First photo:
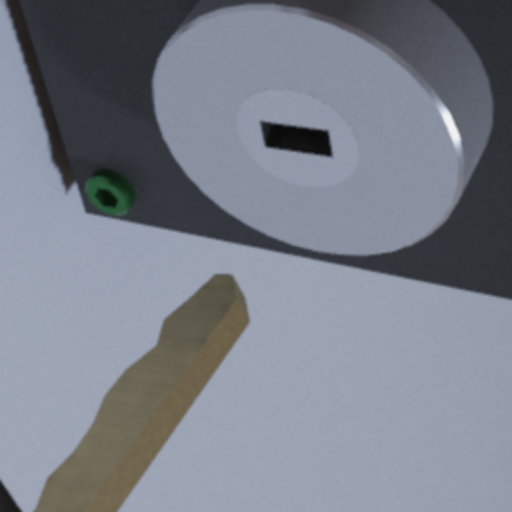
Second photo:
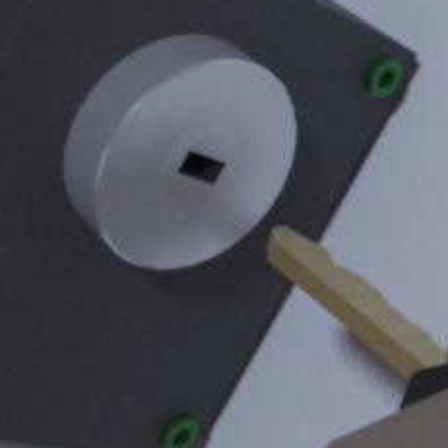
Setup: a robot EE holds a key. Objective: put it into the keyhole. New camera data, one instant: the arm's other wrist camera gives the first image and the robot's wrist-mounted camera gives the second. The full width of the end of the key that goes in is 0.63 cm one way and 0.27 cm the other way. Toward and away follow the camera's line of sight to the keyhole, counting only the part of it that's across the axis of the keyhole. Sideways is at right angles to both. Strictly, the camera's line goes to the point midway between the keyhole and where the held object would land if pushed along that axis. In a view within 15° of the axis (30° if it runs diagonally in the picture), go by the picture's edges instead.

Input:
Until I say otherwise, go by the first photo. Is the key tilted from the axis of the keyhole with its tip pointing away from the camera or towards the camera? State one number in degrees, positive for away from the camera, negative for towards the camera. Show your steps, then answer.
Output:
If it were straight, the key would be seen about 53° from end-on
It's seen about 55° from end-on
Its tail end leans 55 - 53 = 2° away from the camera, so its tip points towards the camera
Answer: -2
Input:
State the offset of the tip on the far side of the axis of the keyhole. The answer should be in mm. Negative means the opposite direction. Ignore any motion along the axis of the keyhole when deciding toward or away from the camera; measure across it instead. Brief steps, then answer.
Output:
The first photo: tip at (230, 285), keyhole at (296, 138)
The second photo: tip at (275, 236), keyhole at (201, 167)
Let g be the gap along the axis, d the offset away from the first photo's camera, and s the offset to the right in the first photo
s ≈ 1.9 mm
In the first photo it looks 13.9 mm out along the axis: 0.72 g + 0.69 d - 0.01 s = 13.9
In the second photo it looks 0.5 mm across the axis (down is positive): -0.97 d - 0.25 s = 0.5
Solving: g = 20.3 mm, d = -1.0 mm
Answer: -1.0
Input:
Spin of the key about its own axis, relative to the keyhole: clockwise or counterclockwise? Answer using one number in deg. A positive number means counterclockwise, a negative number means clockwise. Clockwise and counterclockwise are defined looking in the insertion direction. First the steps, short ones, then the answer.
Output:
Across its tip, its midline runs from (223, 273) to (236, 297)
Matched to the keyhole, that would run from (227, 274) to (233, 296)
So it's rolled about 17° counterclockwise
Answer: 17
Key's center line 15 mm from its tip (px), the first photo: (142, 406)
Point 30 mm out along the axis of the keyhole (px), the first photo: (157, 358)
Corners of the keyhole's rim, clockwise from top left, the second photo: (189, 149), (226, 162), (213, 185), (176, 172)
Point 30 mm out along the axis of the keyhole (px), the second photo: (334, 280)
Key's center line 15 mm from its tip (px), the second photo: (353, 300)
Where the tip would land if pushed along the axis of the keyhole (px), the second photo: (190, 163)
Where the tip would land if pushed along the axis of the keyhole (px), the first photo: (318, 142)
